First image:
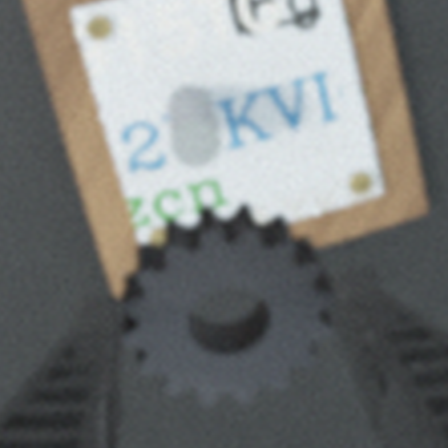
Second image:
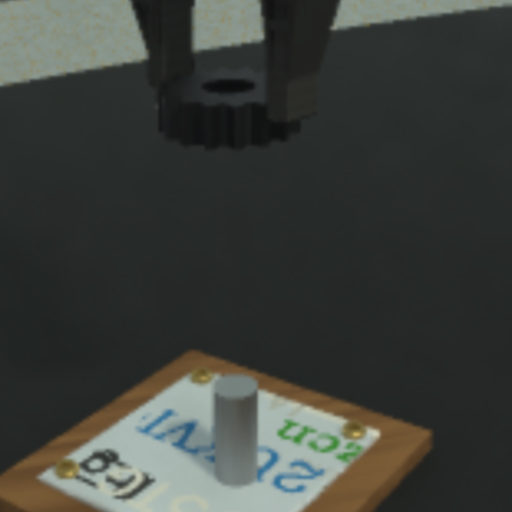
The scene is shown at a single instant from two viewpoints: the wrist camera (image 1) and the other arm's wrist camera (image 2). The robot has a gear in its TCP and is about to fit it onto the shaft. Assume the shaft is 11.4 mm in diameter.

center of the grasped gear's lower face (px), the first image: [223, 291]
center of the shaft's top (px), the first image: [196, 144]
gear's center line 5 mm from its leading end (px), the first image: [226, 306]
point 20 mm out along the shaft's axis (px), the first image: [202, 178]
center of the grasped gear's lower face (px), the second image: [229, 127]
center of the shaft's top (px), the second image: [235, 386]
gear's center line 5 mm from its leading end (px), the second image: [229, 106]
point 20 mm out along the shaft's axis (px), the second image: [233, 315]
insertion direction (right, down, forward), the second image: [0.04, 0.92, 0.40]
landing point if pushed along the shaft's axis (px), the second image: [235, 385]
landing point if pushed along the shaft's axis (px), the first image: [196, 144]
